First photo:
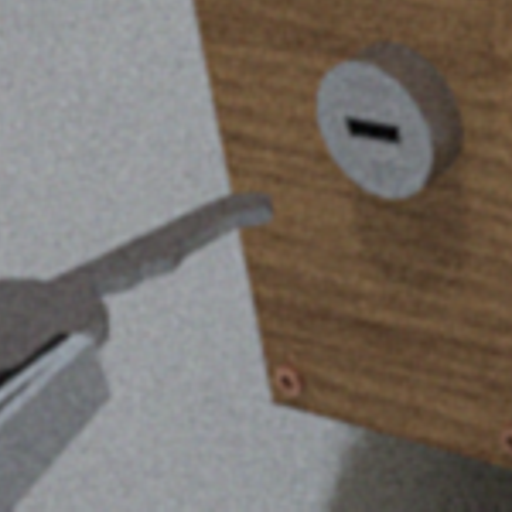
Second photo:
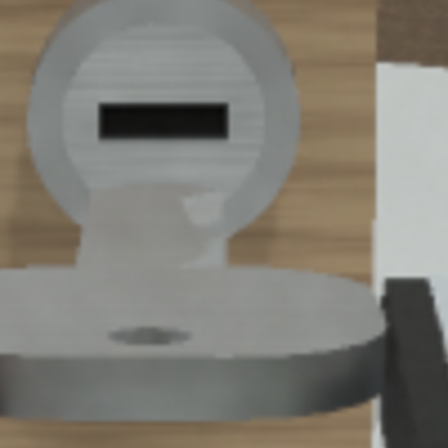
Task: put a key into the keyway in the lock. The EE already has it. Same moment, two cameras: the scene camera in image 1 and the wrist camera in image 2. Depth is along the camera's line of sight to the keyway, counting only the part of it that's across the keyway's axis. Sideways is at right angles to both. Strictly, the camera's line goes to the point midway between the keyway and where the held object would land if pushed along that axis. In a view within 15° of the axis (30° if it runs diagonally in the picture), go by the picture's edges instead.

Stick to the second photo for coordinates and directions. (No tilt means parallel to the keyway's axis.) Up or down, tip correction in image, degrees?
Up 6.2°
